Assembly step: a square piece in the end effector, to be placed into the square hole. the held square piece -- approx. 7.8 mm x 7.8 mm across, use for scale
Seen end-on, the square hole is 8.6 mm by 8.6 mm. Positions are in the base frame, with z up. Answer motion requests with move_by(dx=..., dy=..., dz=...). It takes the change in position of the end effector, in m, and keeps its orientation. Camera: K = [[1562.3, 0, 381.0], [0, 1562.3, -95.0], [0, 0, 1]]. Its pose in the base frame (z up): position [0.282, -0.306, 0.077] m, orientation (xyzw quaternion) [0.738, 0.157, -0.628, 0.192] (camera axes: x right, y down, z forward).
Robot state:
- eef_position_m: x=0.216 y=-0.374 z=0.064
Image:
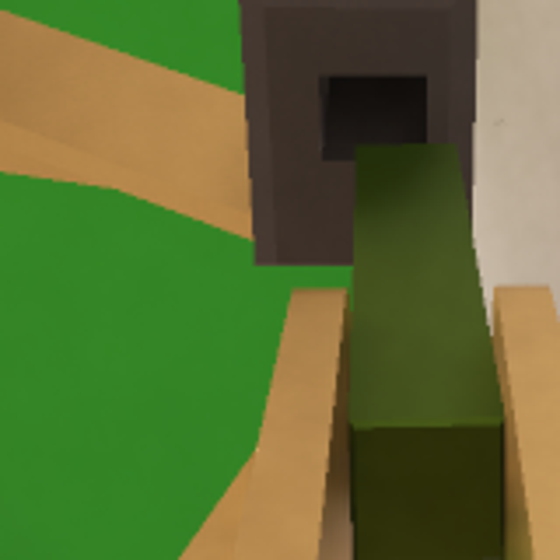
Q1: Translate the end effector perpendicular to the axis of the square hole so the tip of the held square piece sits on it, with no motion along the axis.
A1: move_by(dx=-0.001, dy=0.003, dz=0.003)
